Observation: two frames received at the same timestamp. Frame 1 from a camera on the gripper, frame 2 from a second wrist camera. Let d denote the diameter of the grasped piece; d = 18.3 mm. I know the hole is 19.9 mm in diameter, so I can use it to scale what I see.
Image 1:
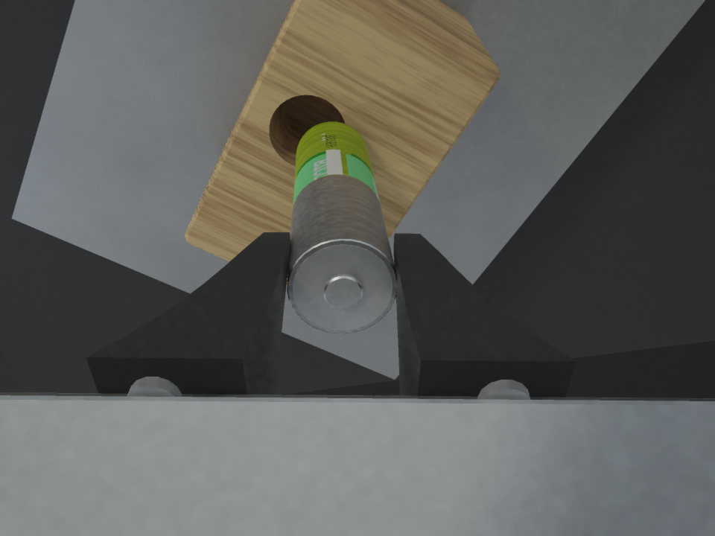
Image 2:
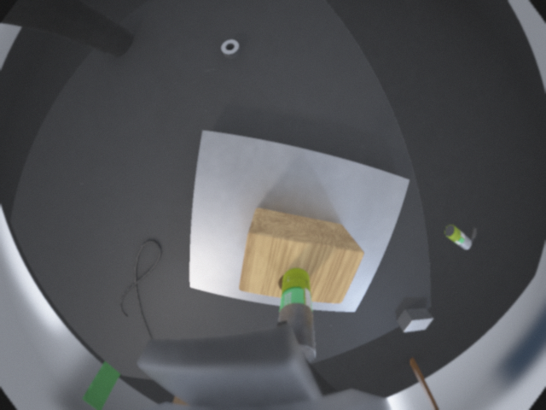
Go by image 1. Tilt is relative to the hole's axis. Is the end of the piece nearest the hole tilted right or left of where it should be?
left

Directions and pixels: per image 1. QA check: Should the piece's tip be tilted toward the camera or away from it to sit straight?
The tip should be tilted 5° toward the camera.

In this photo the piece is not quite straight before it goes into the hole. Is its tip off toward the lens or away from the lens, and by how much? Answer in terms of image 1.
Away from the lens, 5°

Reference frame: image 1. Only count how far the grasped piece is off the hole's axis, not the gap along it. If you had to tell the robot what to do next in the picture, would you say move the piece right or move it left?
I'd say move it left.

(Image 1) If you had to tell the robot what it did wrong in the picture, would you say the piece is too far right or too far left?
I'd say it's too far right.

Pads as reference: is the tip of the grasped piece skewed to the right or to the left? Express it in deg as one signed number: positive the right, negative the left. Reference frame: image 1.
-4

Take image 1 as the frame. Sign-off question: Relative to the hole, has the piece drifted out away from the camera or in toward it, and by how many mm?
Out away from the camera, 3.6 mm
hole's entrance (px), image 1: x=307, y=133
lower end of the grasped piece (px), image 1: x=332, y=156
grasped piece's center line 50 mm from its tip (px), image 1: x=339, y=247
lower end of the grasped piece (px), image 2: x=296, y=278
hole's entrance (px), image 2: x=291, y=283
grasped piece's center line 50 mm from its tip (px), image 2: x=295, y=332
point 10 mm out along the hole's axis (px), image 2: x=292, y=291
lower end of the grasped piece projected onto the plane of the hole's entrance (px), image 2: x=295, y=275
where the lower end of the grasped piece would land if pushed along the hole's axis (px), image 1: x=332, y=150

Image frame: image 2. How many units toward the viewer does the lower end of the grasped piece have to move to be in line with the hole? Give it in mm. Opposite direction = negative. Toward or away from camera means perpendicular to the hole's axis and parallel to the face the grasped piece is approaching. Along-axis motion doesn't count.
-6.9
